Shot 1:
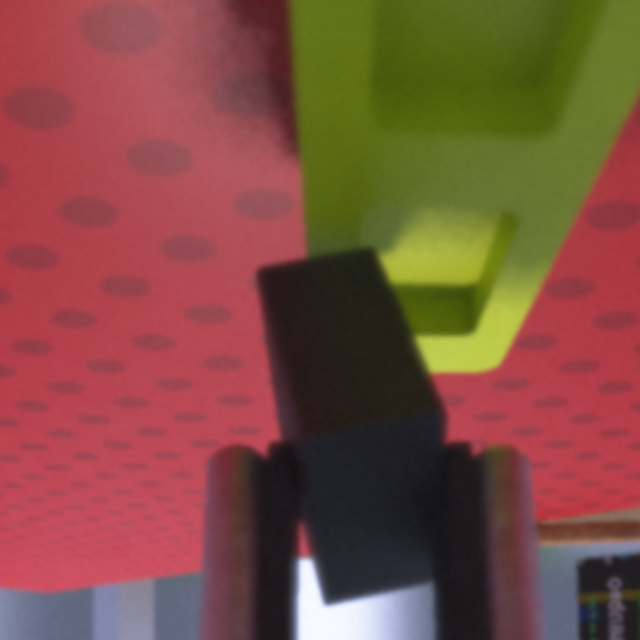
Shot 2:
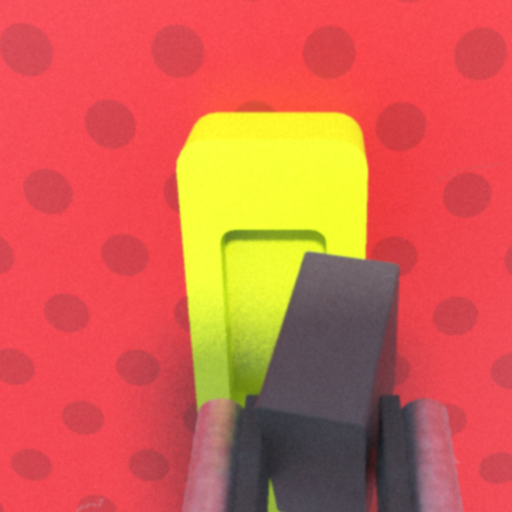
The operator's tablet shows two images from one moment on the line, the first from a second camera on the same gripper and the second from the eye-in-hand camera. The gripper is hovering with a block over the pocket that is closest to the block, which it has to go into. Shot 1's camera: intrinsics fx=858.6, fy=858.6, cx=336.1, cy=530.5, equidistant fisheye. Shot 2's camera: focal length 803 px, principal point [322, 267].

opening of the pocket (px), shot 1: [427, 281]
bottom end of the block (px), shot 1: [324, 356]
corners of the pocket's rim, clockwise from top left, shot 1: [362, 206], [524, 210], [473, 337], [354, 335]
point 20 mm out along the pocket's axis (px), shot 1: [434, 456]
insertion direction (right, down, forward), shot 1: [-0.01, -0.99, 0.17]
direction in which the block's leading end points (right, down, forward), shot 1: [-0.23, -0.81, 0.54]
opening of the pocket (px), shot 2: [275, 325]
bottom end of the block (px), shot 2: [353, 323]
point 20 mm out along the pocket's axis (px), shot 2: [267, 406]
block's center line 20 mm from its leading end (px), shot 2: [321, 451]
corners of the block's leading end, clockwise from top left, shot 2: [303, 249], [400, 263], [395, 385], [315, 371]
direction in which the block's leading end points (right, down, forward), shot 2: [0.22, -0.76, 0.61]
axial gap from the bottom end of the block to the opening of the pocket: 7.2 mm
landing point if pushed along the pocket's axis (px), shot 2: [351, 298]
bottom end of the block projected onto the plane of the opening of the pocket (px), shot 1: [324, 298]
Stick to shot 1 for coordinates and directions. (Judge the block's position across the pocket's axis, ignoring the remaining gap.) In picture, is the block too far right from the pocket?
No
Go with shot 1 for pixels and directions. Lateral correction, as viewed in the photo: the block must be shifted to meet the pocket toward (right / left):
Right
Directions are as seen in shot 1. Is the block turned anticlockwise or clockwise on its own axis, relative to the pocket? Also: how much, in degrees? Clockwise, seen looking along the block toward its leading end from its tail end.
0°
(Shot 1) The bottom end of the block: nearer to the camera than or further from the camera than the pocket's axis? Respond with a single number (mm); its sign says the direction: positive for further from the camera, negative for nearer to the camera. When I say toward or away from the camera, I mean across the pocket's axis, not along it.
4.0
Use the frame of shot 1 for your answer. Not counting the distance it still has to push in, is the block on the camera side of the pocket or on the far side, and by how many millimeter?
On the far side, 4.0 mm.
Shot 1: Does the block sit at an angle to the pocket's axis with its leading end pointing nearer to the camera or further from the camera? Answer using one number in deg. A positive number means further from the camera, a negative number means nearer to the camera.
24
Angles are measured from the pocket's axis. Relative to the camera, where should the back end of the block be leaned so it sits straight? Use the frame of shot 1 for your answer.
Away from the camera
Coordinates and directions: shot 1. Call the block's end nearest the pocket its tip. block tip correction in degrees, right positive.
14
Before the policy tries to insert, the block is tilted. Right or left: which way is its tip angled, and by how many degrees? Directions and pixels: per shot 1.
Left, 14 degrees
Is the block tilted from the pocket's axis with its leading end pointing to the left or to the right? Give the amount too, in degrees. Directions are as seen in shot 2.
right, 12°
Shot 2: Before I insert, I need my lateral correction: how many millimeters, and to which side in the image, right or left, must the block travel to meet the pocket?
11.2 mm, left
